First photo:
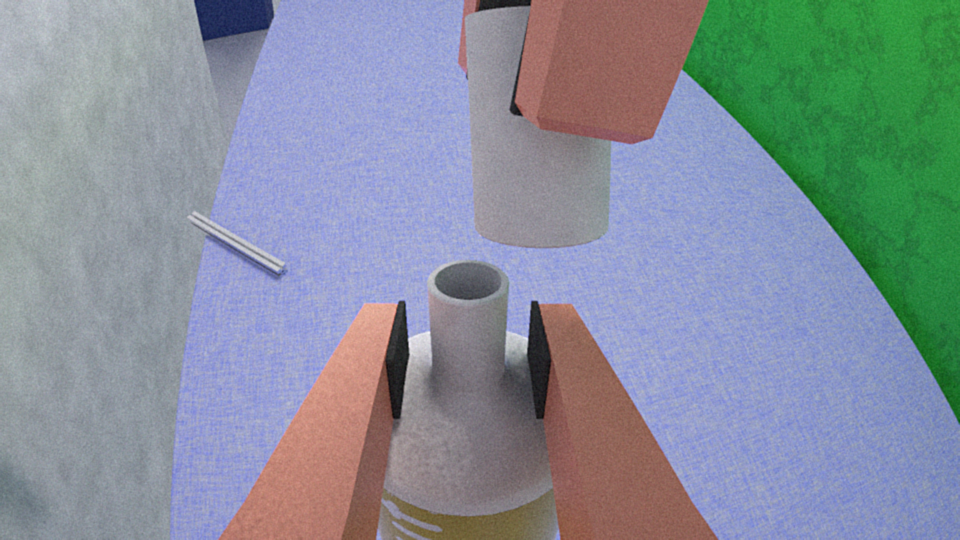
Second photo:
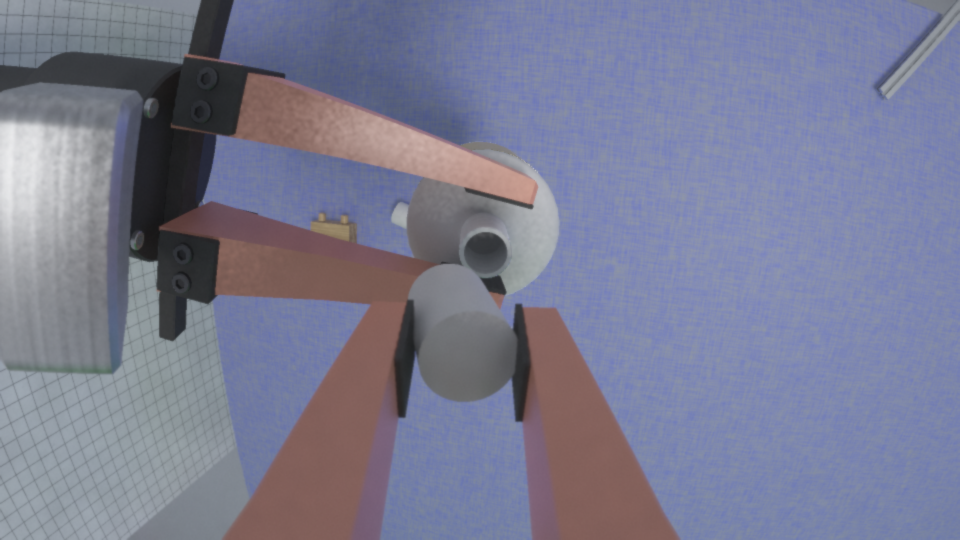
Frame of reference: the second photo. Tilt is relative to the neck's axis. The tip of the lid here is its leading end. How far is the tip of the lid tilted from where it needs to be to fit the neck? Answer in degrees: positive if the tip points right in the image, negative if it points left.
-11°
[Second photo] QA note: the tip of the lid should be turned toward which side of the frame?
Right
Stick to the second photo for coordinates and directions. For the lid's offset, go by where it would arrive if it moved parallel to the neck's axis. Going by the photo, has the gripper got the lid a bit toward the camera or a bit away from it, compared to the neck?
A bit away from the camera, 8 mm.
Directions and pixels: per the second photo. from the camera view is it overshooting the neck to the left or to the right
to the left
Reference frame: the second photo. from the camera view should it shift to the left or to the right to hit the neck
to the right
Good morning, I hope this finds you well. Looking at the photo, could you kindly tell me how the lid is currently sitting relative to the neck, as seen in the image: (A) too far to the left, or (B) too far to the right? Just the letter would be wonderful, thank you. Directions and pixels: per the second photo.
A
